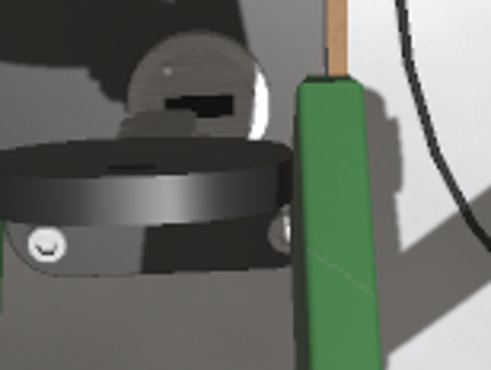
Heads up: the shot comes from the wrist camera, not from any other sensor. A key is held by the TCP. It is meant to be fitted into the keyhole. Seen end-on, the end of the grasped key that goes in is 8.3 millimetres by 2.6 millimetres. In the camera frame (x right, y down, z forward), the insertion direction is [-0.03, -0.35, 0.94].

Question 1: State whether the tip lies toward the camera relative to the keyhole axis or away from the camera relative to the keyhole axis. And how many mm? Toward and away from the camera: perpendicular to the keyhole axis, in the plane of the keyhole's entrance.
1.0 mm away
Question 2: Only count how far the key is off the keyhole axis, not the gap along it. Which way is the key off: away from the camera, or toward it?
away
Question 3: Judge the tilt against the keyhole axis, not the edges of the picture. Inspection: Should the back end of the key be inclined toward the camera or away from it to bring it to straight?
The back end should be inclined 11° away from the camera.
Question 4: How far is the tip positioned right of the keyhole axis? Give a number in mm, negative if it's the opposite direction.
-4.2
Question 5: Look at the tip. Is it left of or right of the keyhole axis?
left
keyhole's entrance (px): (199, 106)
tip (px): (162, 120)
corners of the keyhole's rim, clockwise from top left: (163, 97), (233, 94), (234, 116), (165, 119)
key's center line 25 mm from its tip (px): (151, 145)
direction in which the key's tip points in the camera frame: [-0.03, -0.16, 0.99]
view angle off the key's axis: 6°
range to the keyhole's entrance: 15.6 cm
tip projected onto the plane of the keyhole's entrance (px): (164, 110)
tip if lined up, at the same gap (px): (198, 116)
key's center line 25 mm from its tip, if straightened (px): (151, 191)
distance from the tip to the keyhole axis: 4.3 mm
